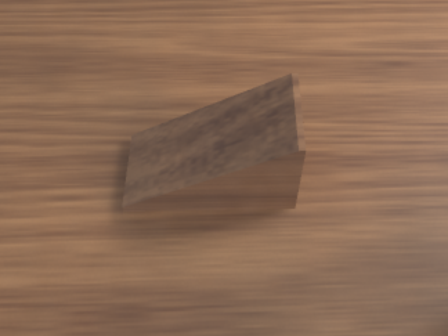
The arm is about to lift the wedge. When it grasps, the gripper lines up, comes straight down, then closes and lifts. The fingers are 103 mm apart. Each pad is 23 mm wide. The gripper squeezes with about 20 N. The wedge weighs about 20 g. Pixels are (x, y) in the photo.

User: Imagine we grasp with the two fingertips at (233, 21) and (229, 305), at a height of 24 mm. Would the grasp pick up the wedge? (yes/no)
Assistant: yes
